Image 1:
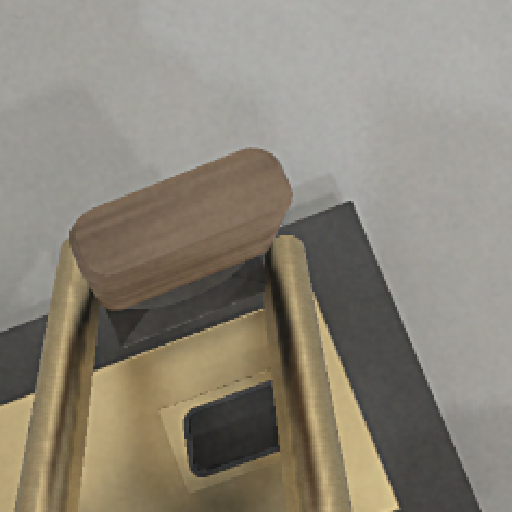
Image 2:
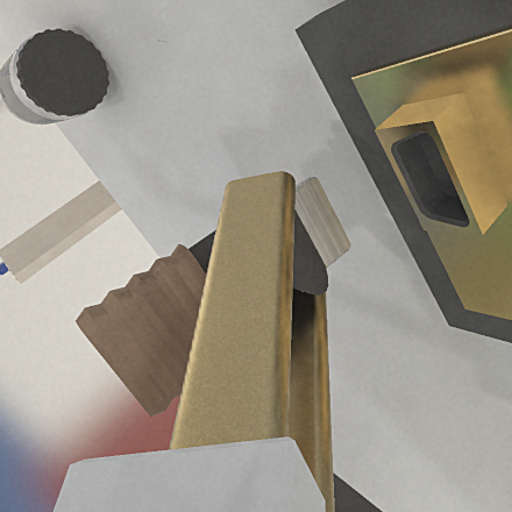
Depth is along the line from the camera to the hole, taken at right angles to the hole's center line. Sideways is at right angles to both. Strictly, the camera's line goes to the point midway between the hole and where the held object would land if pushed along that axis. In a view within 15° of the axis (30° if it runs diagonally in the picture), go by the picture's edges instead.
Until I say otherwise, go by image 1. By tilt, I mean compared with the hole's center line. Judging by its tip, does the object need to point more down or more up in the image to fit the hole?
up
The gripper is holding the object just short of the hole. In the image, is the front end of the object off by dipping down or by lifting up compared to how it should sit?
down
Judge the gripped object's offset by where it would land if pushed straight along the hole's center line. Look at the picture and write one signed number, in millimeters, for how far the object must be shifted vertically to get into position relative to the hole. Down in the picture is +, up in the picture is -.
+27.7 mm
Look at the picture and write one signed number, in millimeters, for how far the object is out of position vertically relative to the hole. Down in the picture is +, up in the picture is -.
-27.7 mm
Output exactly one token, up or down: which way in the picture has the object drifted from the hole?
up
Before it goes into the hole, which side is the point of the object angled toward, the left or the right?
It's angled toward the left.
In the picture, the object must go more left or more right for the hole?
More right
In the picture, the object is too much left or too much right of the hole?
Too much left
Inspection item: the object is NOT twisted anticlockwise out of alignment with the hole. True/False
False
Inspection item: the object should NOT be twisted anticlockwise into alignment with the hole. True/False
True
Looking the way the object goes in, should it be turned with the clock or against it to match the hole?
With it
